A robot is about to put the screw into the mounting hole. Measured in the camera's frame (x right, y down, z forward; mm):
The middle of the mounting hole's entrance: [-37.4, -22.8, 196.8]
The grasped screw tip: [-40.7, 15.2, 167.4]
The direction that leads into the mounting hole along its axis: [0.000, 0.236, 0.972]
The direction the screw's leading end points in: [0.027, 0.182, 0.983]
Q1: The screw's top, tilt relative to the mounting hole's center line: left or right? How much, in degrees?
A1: Left, 2 degrees
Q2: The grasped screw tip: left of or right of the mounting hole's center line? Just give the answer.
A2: Left
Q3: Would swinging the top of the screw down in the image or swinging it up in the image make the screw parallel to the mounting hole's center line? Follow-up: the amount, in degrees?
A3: Up, 3 degrees
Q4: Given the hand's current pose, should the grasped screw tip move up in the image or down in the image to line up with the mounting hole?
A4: Up
